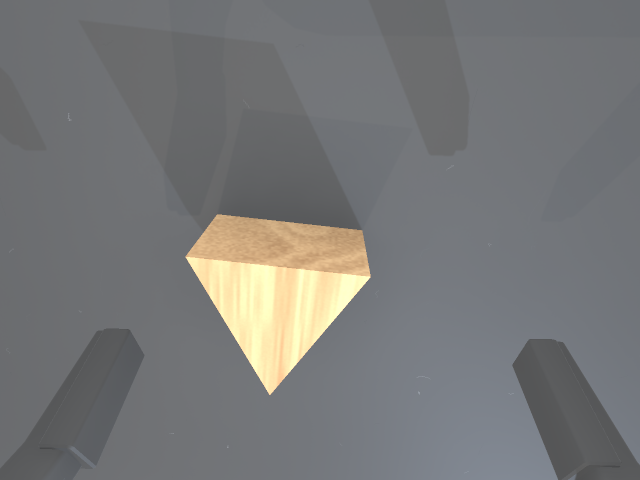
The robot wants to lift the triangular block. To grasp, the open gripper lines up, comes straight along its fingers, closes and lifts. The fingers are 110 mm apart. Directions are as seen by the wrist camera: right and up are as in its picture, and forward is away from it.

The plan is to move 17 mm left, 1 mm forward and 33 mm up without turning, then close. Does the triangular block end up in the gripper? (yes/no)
yes

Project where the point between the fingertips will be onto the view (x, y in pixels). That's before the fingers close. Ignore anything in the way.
(268, 232)

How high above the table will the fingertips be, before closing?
17 mm

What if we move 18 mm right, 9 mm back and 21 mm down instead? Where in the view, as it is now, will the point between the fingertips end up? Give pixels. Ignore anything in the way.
(393, 437)
